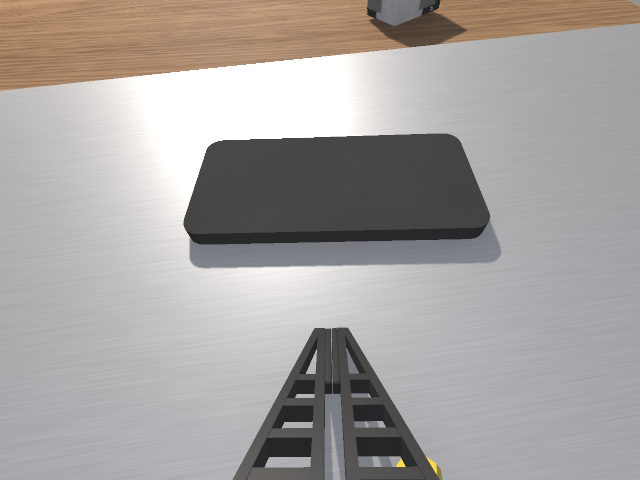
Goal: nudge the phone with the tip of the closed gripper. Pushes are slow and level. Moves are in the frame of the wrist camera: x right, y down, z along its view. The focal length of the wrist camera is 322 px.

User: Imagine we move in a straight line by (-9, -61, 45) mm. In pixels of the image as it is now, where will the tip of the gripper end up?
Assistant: (310, 191)

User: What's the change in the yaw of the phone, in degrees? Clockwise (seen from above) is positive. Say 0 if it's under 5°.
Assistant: 10
